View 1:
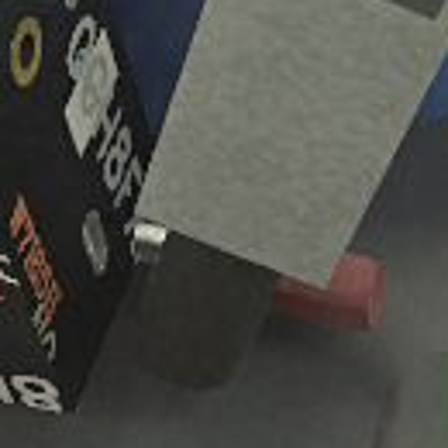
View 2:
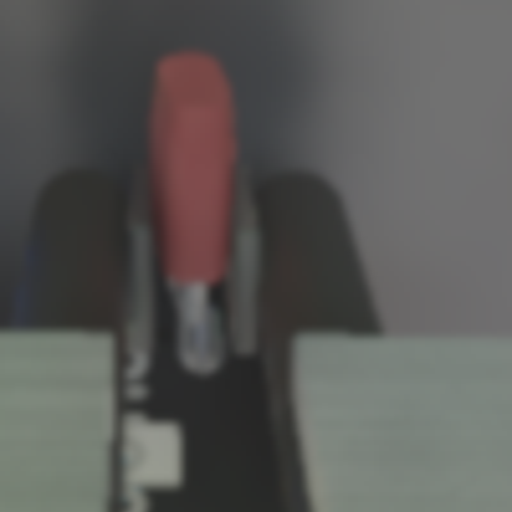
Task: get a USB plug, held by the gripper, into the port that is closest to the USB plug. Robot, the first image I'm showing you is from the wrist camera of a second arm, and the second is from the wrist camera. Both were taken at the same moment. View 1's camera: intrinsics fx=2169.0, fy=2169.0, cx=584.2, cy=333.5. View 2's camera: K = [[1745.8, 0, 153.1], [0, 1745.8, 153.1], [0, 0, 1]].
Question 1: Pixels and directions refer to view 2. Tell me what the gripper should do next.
Tilt the USB plug's rear end 6 deg closer to the camera, pivoting on its tip. Turn it 12 deg clockwise, as seen from its rear end. Move the USB plug 1.8 mm right and 0.6 mm closer to the camera. Then guide it straight in.
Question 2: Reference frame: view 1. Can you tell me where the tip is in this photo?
[139, 241]
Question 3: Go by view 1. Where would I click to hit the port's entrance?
[95, 243]
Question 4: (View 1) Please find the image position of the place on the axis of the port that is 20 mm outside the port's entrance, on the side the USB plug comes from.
[257, 271]
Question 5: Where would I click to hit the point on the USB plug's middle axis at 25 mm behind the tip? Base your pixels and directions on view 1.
[344, 290]
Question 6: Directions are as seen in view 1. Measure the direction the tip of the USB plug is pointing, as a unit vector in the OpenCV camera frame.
[-0.97, -0.23, 0.06]
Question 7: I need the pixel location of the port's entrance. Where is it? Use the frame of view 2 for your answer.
[201, 336]
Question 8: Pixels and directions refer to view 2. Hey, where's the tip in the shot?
[186, 302]
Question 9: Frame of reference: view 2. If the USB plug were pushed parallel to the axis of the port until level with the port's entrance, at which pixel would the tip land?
[185, 332]
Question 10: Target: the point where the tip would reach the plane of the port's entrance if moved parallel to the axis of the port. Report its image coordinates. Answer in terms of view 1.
[101, 234]
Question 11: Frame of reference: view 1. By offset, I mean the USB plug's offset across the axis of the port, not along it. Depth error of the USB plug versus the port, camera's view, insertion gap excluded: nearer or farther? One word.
farther
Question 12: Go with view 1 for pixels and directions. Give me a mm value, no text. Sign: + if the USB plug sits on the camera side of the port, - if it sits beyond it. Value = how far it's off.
-1.6
